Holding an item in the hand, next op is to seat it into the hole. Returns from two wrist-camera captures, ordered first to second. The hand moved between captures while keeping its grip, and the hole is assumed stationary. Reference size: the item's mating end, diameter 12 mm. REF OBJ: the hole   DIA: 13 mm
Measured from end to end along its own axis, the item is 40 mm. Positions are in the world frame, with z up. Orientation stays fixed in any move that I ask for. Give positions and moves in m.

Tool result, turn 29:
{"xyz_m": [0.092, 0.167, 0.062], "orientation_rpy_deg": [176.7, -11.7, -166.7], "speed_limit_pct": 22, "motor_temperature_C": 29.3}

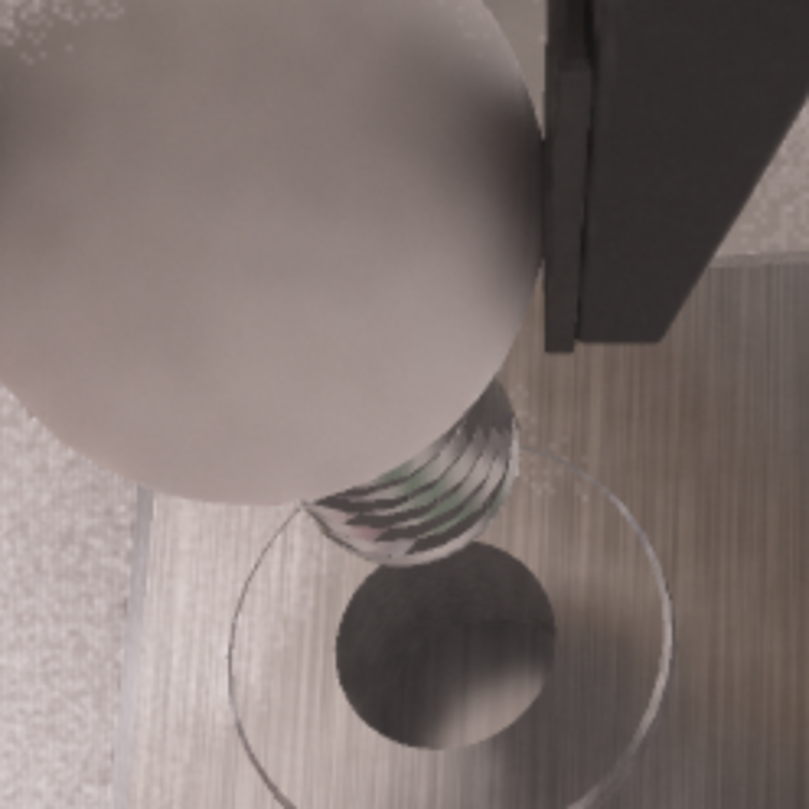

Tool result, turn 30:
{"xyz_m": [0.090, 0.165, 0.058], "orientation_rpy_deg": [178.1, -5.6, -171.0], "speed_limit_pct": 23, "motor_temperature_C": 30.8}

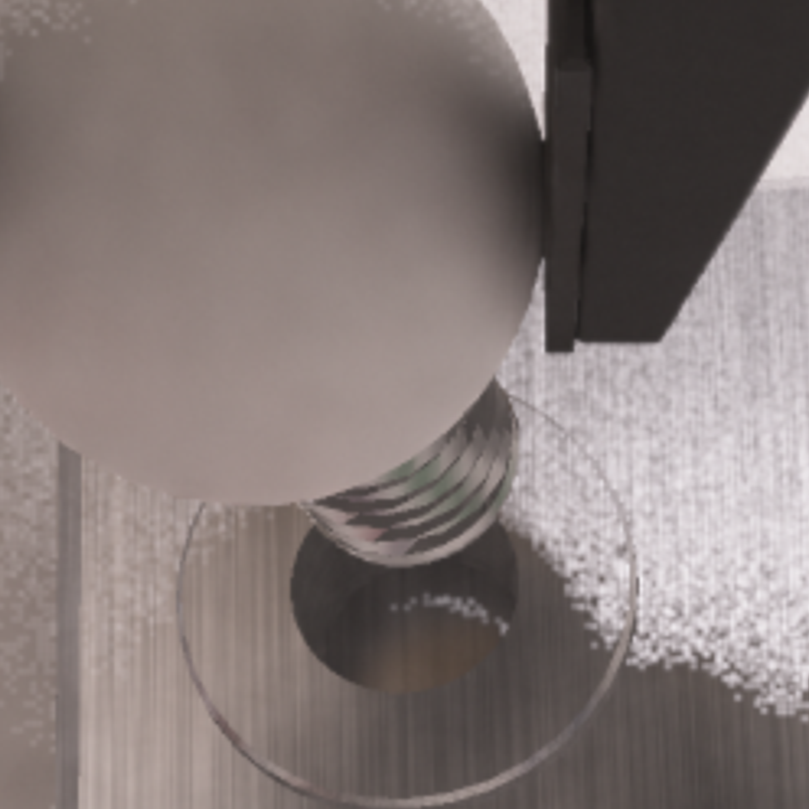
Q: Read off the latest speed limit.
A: 23%
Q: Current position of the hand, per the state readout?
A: [0.090, 0.165, 0.058]
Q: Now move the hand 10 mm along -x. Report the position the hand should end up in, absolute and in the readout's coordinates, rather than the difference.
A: [0.080, 0.165, 0.058]
